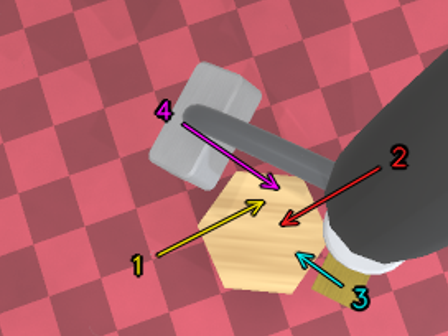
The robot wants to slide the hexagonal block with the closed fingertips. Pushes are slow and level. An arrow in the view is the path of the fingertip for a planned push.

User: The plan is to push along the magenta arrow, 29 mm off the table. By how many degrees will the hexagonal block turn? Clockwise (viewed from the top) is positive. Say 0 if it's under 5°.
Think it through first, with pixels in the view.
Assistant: The push goes from (183, 124) to (276, 187).
In the view, it goes mostly right.
The center of mass is at (265, 232).
The push's line passes above the center of mass.
Pushing right, above the center of mass, turns it clockwise.
Answer: 21
